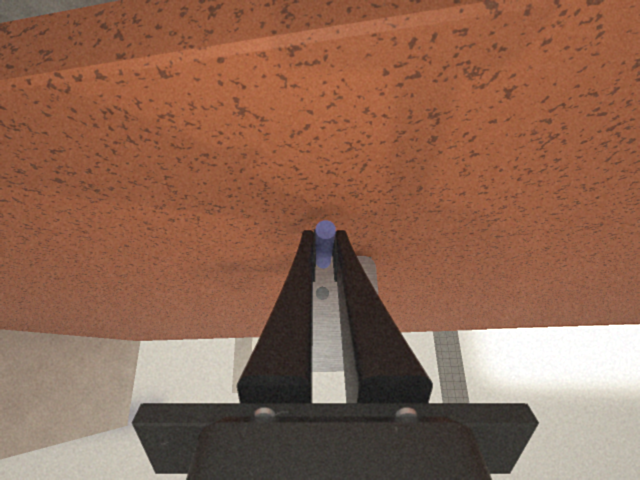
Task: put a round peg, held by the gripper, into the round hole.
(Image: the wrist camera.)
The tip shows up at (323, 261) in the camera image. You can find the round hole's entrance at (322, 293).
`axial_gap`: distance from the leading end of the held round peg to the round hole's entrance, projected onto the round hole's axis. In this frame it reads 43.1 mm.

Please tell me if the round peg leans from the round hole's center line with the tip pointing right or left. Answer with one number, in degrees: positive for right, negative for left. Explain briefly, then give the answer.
Tip at (323, 261)
50 mm back along its center line: (325, 229)
If it were straight, that would be at (325, 229)
The difference has a component of 0.0 px left
At about 2.16 px/mm, that's 0.0 / 2.16 = 0.0 mm
Its tail end leans asin(0.0 / 50) = 0° that way
Answer: 0
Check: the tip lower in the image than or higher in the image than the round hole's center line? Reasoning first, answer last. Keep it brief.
Tip at (323, 261), round hole at (322, 293)
Gap along the axis ≈ 43.1 mm
Pushed straight in, it lands at (321, 278)
Its miss has a component of 15.2 px up in the image
Scale that way ≈ 1.36 px/mm
Offset = 15.2 / 1.36 = 11.2 mm
Answer: higher
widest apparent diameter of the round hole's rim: 13 px
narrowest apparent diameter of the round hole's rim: 13 px
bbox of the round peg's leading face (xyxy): [315, 253, 330, 268]
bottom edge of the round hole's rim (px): (322, 299)
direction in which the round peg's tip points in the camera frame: [0.00, 0.35, 0.94]
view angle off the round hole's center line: 11 deg
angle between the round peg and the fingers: 50 deg
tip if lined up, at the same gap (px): (323, 279)
